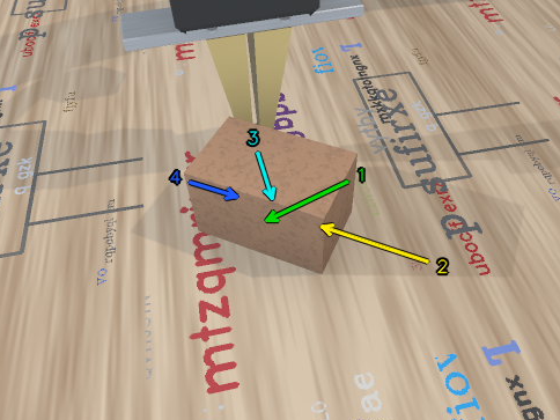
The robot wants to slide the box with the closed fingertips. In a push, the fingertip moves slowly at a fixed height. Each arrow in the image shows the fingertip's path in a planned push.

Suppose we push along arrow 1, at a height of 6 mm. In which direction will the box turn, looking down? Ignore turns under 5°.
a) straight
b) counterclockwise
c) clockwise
c
